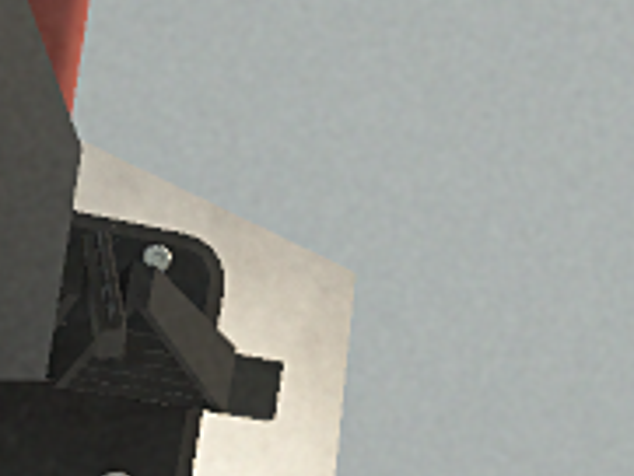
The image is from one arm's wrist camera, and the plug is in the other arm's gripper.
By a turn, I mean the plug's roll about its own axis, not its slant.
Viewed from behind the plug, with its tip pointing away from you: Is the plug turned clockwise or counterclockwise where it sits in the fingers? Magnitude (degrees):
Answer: 19.1° clockwise
